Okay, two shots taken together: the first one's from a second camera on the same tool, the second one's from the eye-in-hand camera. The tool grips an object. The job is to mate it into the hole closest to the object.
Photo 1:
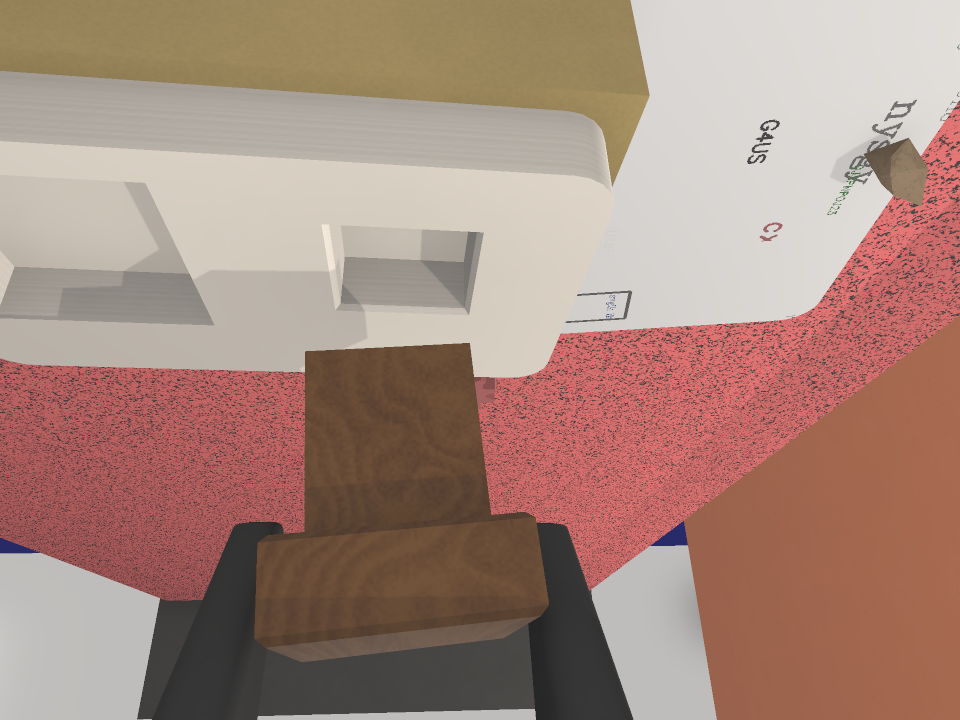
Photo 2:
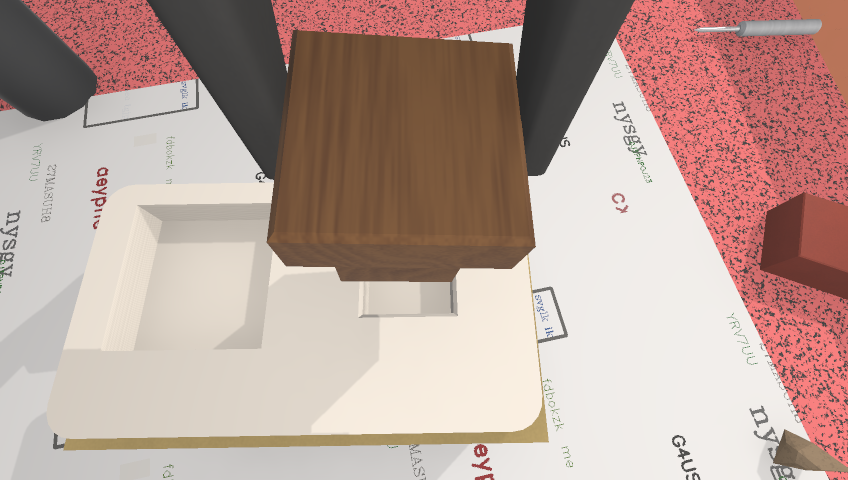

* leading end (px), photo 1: x=389, y=381
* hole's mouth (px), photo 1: x=403, y=274
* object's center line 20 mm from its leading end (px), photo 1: x=397, y=503
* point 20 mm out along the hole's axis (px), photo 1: x=399, y=373
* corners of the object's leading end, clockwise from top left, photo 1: x=304, y=351, x=469, y=342, x=457, y=406, x=322, y=415
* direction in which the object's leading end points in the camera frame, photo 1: [-0.12, -0.89, 0.44]
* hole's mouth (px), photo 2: x=407, y=268
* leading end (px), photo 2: x=397, y=230
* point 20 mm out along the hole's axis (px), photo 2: x=404, y=244
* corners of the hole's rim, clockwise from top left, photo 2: x=365, y=228, x=450, y=227, x=453, y=312, x=362, y=313
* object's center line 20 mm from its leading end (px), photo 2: x=400, y=189
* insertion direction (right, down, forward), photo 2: [0.00, 0.34, 0.94]
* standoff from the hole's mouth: 22.8 mm
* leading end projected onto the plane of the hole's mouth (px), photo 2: x=402, y=260
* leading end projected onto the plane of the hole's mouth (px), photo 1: x=395, y=266
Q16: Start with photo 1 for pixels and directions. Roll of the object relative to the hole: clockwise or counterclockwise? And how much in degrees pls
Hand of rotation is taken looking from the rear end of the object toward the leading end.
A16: 0°
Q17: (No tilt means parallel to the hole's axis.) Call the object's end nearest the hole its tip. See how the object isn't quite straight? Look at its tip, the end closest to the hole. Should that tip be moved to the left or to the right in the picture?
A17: Right
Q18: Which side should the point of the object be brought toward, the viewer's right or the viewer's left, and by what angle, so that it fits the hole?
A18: The viewer's right, 5°
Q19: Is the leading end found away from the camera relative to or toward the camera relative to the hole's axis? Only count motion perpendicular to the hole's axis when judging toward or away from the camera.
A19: toward
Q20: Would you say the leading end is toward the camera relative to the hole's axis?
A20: yes
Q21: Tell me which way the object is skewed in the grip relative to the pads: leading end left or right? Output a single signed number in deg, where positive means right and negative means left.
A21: -5
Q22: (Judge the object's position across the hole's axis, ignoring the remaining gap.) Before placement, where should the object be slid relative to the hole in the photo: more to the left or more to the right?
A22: It should be slid more to the right.
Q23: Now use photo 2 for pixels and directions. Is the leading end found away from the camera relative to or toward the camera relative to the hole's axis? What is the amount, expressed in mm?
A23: 2.8 mm away
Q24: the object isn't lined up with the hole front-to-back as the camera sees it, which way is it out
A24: back, away from the camera
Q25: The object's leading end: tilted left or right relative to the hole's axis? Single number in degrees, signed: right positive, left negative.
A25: -5
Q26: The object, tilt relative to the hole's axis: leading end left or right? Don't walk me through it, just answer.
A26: left
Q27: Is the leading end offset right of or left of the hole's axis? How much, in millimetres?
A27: 1.0 mm left
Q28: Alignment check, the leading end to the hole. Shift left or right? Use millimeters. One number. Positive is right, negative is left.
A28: 1.0
